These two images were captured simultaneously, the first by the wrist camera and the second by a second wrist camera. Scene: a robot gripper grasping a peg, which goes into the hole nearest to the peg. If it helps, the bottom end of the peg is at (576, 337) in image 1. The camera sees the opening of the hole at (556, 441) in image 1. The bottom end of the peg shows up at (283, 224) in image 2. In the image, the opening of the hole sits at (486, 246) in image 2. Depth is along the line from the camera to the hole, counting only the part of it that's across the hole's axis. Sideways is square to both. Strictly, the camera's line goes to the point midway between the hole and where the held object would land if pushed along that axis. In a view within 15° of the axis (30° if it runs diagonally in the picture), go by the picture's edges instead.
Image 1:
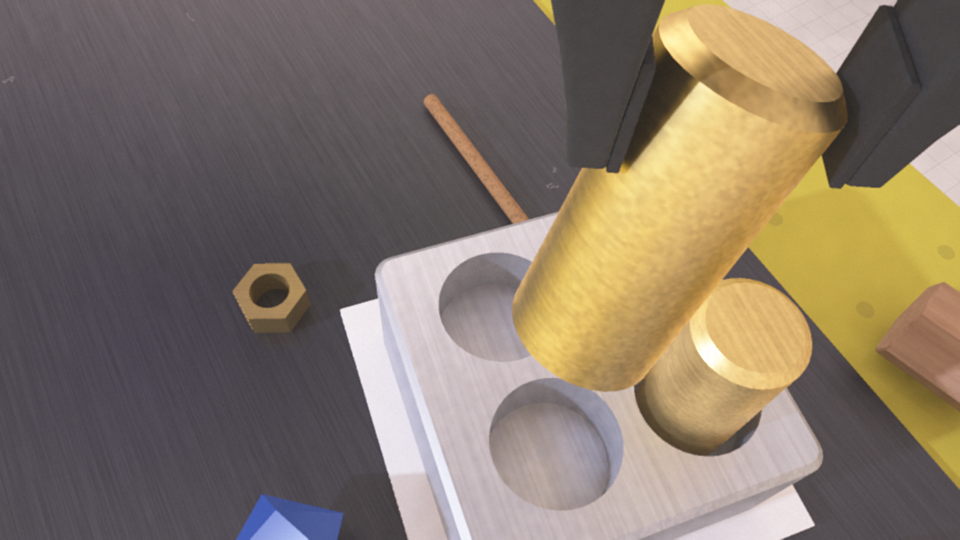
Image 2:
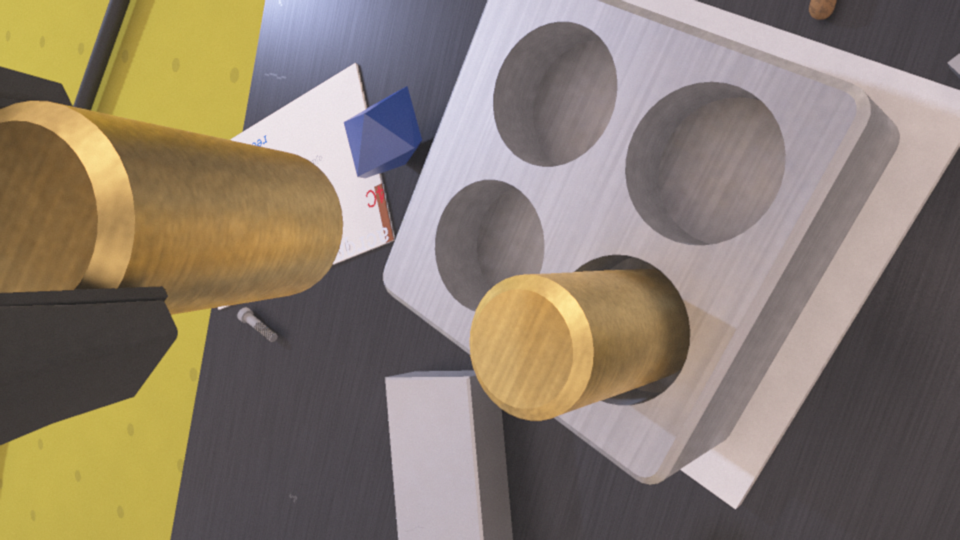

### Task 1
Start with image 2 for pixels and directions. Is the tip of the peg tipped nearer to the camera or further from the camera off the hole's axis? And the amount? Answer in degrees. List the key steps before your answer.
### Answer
If it were straight, the peg would be seen about 51° from end-on
It's seen about 29° from end-on
Its rear end leans 51 - 29 = 22° nearer to the camera, so its tip points further from the camera
Answer: 22° further
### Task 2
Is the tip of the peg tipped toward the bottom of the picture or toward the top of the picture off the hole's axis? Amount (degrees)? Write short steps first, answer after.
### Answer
Tip at (283, 224)
30 mm back along its center line: (142, 221)
If it were straight, that would be at (72, 216)
The difference has a component of 3.8 px toward the bottom of the picture
At about 9.07 px/mm, that's 3.8 / 9.07 = 0.4 mm
Its rear end leans asin(0.4 / 30) = 1° that way, so its tip points toward the top of the picture
Answer: 1° up
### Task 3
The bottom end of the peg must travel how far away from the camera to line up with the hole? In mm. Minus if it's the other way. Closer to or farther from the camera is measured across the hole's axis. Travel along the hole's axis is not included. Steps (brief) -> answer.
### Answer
Image 2: tip at (283, 224), hole at (486, 246)
Image 1: tip at (576, 337), hole at (556, 441)
Let g be the gap along the axis, d the offset away from image 2's camera, and s the offset downward in image 2
s ≈ -3.0 mm
In image 2 it looks 29.8 mm out along the axis: 0.58 g + 0.82 d + 0.01 s = 29.8
In image 1 it looks 14.0 mm out along the axis: 0.33 g - 0.91 d - 0.27 s = 14.0
Solving: g = 47.5 mm, d = 2.7 mm
Answer: -2.7
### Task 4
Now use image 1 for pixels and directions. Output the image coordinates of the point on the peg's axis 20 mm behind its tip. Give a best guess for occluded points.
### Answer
(643, 235)
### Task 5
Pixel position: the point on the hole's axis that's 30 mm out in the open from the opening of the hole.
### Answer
(583, 384)
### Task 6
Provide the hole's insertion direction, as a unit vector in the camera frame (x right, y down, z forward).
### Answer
[-0.06, 0.50, 0.86]
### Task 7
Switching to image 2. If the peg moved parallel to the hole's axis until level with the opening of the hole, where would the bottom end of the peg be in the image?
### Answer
(475, 231)
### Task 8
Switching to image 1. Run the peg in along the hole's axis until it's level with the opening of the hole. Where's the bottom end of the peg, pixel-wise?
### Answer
(535, 440)
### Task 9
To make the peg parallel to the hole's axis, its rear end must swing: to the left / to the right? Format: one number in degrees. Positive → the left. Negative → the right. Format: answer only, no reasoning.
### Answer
7
